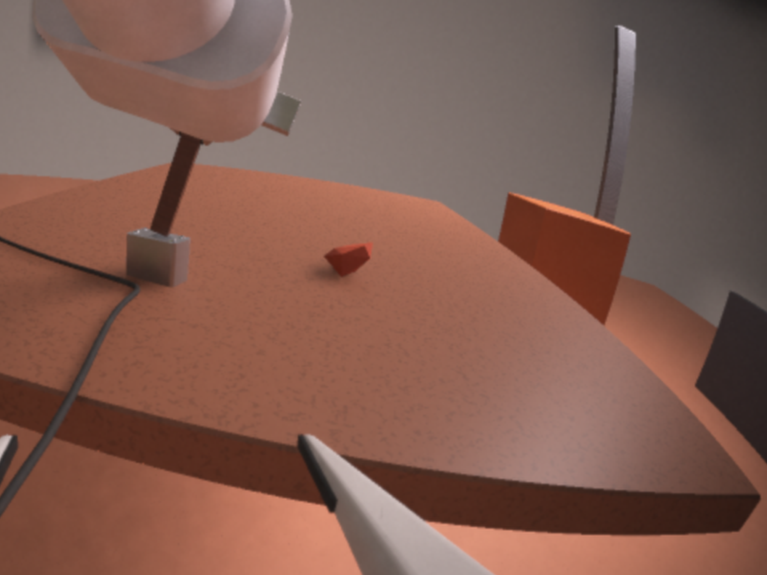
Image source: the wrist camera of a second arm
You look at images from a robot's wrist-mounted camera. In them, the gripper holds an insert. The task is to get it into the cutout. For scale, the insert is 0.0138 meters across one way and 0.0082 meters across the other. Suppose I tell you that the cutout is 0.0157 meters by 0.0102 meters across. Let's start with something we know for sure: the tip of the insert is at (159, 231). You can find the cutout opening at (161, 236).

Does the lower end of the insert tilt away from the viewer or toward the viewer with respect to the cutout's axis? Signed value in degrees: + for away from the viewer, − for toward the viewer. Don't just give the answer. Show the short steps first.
If it were straight, the insert would be seen about 76° from end-on
It's seen about 68° from end-on
Its back end leans 76 - 68 = 8° toward the viewer, so its lower end points away from the viewer
Answer: +8
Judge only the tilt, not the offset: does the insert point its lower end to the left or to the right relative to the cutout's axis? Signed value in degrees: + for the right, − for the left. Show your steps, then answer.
Lower end at (159, 231)
50 mm back along its center line: (181, 168)
If it were straight, that would be at (163, 163)
The difference has a component of 17.2 px to the right
At about 1.44 px/mm, that's 17.2 / 1.44 = 11.9 mm
Its back end leans asin(11.9 / 50) = 14° that way, so its lower end points to the left
Answer: -14
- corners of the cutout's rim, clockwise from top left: (148, 235), (156, 233), (174, 237), (166, 239)
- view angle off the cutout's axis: 76°
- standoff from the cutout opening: 3.5 mm
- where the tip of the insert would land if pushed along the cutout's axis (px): (159, 236)
